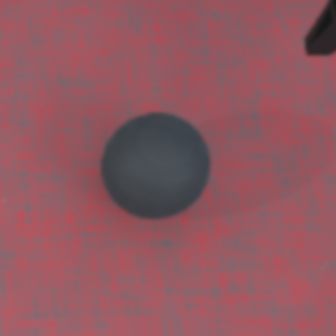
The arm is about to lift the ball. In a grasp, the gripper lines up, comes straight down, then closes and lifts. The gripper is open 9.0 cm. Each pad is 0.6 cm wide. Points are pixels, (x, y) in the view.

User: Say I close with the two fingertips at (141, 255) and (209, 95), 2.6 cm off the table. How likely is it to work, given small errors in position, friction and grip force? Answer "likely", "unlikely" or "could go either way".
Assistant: could go either way
